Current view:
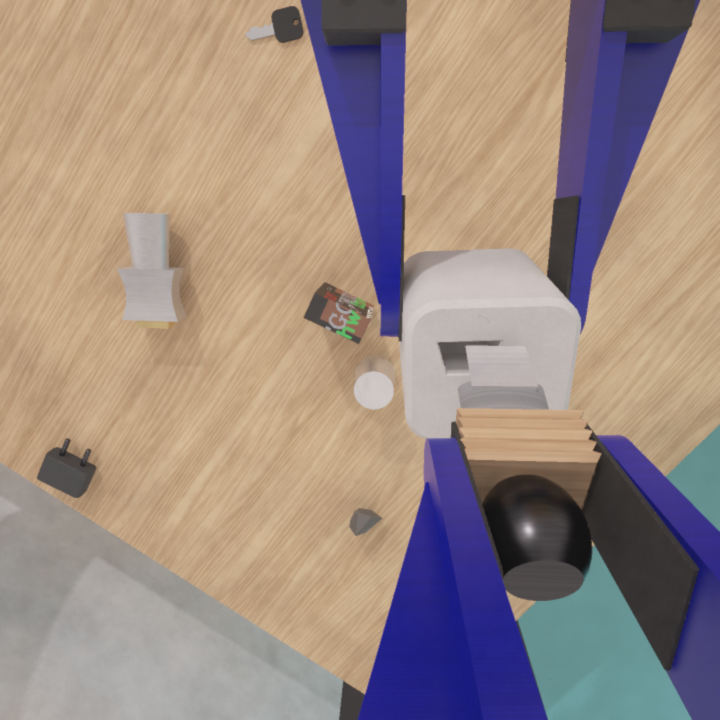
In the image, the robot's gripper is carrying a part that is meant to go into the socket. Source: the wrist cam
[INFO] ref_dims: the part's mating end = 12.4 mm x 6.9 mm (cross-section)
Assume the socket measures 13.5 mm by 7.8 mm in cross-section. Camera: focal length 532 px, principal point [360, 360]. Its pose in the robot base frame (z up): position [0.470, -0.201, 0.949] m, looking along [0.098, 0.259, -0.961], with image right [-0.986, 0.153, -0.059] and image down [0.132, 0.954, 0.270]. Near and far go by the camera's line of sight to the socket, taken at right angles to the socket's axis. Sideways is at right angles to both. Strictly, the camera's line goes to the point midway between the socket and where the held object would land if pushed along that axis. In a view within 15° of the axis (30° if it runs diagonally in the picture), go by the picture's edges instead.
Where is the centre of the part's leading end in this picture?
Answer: [493, 358]
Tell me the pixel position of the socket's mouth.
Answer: [468, 358]
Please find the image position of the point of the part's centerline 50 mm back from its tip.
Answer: [541, 573]
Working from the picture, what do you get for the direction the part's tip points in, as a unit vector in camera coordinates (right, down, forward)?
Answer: [0.07, -0.60, 0.80]
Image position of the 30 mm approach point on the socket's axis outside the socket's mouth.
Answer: [495, 439]
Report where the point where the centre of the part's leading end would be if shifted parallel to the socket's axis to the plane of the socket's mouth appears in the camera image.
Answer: [491, 355]
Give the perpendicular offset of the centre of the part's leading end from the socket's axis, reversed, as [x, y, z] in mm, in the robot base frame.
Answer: [5.1, 0.0, 0.0]
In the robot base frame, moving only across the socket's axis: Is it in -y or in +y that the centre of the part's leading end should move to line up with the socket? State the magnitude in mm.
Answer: 0 mm
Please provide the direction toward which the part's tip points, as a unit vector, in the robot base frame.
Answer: [-0.07, -0.36, -0.93]
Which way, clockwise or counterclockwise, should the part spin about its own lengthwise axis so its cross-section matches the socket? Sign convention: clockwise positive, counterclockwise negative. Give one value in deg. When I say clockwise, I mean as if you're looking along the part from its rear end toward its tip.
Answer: -1
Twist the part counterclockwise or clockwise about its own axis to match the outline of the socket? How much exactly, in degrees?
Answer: counterclockwise, 1°
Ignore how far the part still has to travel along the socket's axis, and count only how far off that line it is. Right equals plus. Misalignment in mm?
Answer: 5 mm
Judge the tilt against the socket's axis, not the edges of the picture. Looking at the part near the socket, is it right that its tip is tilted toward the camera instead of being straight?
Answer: Yes
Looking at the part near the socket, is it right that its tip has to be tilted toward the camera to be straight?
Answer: No
